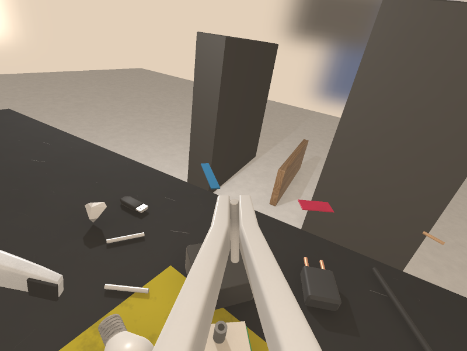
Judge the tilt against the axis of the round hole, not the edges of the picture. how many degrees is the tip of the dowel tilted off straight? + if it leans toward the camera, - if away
-3°
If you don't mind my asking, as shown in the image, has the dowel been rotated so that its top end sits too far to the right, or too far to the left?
Its top end sits 9° too far to the left.
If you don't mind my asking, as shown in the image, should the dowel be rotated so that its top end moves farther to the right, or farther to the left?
Its top end should move 9° farther to the right.
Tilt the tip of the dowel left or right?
Left
